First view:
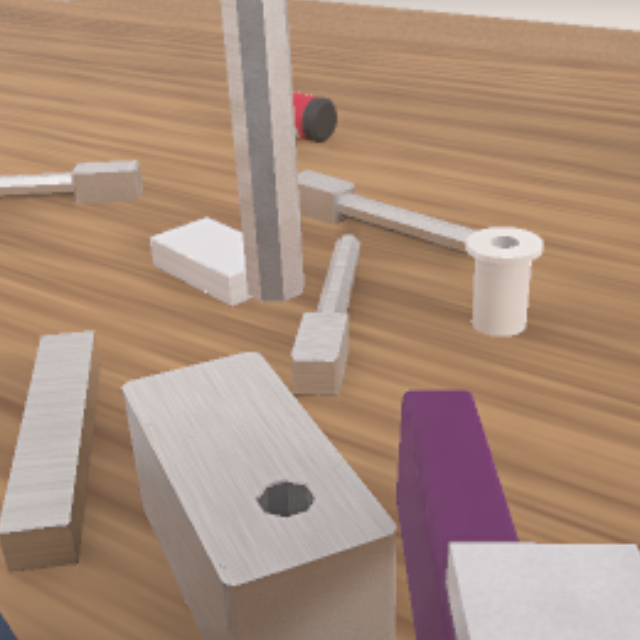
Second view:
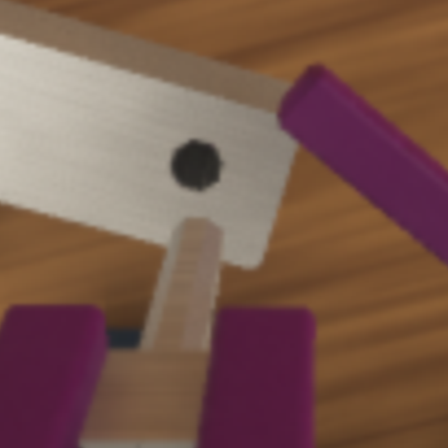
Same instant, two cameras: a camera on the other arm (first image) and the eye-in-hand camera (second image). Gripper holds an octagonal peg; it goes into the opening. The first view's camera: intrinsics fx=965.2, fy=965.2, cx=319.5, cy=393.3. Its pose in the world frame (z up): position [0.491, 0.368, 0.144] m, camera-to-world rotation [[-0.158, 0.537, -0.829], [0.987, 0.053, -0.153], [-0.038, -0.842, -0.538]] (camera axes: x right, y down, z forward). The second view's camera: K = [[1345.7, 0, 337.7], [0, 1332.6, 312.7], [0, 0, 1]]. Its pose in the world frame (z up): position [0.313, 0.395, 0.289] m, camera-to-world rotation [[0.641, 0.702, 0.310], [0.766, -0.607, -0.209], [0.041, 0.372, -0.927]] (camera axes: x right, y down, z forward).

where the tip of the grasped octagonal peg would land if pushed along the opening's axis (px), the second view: (210, 170)
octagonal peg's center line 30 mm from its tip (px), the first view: (261, 94)
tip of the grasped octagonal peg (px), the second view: (197, 241)
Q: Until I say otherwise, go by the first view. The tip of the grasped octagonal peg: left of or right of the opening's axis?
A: right
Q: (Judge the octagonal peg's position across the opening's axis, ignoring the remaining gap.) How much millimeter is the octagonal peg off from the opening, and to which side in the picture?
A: 1 mm to the right
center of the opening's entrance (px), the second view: (197, 166)
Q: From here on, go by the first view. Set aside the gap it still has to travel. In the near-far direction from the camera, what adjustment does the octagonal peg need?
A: Move it farther from the camera.
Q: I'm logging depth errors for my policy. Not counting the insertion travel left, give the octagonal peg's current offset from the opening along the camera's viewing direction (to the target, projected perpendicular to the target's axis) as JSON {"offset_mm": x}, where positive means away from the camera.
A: {"offset_mm": -3}
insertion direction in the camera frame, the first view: [0.04, 0.84, 0.54]
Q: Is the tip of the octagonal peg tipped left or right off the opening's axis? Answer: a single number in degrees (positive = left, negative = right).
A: 0
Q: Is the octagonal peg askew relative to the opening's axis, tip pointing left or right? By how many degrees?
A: 0°
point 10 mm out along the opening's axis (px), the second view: (194, 180)
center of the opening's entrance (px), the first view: (286, 497)
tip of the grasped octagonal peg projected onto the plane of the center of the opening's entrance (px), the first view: (291, 505)
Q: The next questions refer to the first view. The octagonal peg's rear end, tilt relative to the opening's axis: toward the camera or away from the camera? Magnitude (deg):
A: away, 1°
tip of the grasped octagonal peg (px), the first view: (276, 289)
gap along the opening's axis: 43 mm
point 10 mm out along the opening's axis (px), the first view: (282, 453)
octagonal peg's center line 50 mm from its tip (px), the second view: (171, 361)
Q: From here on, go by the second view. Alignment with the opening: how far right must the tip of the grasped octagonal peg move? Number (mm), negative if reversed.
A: -3
